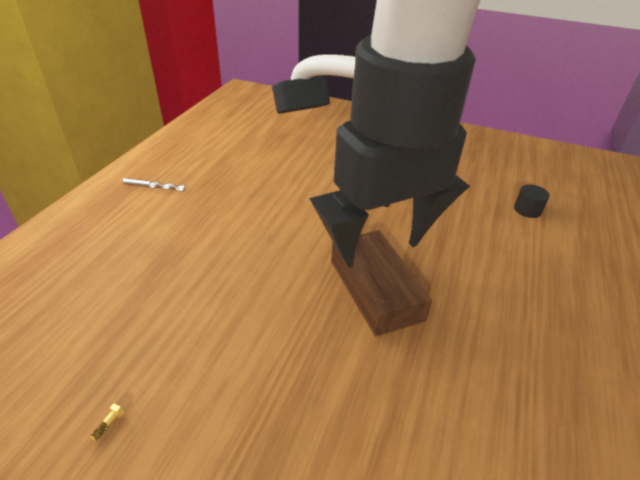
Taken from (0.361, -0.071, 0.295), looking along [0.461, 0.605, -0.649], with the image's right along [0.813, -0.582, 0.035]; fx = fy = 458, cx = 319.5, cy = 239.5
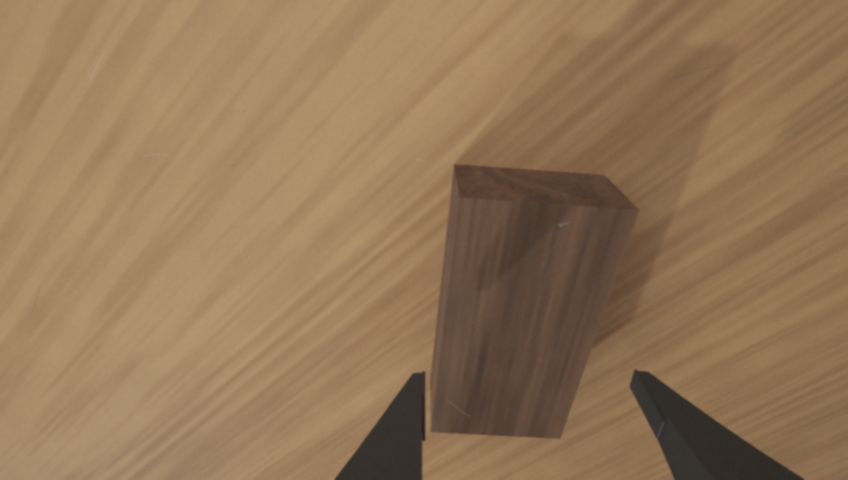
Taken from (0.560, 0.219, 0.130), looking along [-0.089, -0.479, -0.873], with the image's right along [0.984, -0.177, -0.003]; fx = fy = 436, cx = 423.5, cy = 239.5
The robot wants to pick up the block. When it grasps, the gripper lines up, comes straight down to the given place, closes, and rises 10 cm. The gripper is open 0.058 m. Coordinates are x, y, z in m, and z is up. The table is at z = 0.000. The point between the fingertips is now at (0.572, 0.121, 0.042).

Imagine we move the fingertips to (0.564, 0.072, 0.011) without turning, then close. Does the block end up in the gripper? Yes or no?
No
